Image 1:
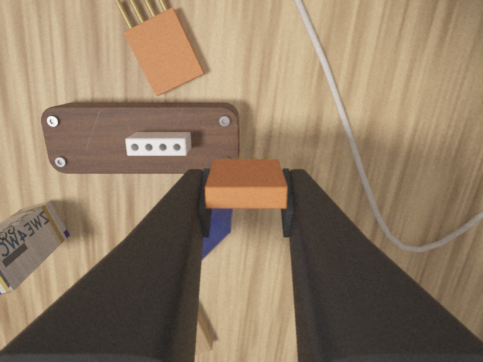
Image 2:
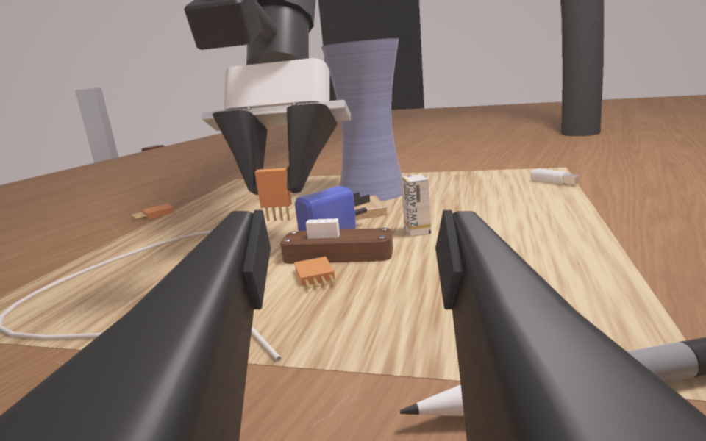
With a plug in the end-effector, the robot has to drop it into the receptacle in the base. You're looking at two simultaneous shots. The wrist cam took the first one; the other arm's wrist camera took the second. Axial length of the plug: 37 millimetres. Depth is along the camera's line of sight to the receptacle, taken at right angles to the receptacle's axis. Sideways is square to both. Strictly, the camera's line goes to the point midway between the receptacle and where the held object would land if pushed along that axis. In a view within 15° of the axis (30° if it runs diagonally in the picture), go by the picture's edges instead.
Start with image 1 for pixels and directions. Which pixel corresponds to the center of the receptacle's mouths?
[155, 147]
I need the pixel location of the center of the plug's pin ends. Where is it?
[246, 158]
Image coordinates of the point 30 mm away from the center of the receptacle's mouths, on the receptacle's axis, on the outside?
[128, 174]
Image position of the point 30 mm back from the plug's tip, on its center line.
[246, 188]
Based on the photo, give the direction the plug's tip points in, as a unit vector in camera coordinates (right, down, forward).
[0.00, -0.33, 0.95]
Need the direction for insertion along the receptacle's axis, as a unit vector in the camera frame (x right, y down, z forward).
[0.00, -0.33, 0.95]
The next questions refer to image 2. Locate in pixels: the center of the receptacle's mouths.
[321, 220]
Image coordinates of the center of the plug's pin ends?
[278, 220]
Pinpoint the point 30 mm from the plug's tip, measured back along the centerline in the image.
[272, 179]
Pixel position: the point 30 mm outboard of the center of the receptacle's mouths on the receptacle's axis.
[316, 178]
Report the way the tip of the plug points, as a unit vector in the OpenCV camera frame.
[0.09, 0.95, 0.31]
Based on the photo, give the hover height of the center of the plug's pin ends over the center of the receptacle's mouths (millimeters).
0.1 mm
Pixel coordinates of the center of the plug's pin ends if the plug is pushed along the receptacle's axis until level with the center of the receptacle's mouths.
[278, 220]
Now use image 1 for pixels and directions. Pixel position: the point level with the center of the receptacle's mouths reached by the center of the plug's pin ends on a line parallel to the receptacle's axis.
[246, 158]
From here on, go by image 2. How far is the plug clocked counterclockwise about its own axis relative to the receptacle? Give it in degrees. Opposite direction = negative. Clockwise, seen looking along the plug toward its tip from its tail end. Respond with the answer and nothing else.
0
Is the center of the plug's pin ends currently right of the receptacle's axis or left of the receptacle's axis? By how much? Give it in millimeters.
Left, 30.1 mm
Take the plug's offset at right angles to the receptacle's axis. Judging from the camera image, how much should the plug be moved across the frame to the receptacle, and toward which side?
30.1 mm toward the right
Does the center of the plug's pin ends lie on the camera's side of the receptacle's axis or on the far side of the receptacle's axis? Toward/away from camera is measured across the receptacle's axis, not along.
Far side
